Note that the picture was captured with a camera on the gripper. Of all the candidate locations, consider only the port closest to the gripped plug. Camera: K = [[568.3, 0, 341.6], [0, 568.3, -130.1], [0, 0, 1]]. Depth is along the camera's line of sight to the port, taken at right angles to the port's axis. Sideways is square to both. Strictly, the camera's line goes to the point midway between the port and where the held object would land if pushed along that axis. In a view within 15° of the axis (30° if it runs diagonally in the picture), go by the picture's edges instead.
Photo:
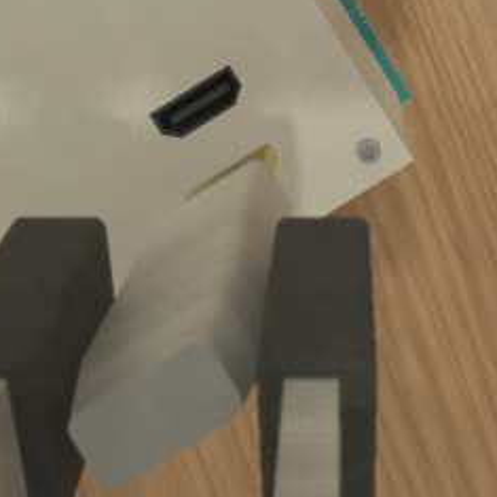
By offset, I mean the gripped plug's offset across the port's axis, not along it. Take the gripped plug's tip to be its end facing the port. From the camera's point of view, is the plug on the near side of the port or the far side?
The far side.
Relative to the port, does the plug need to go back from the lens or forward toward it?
Forward toward the lens, 2.2 mm.
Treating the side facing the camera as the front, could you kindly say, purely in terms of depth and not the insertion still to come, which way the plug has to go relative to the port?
Toward the front
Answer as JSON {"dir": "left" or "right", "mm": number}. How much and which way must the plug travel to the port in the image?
{"dir": "left", "mm": 10.3}
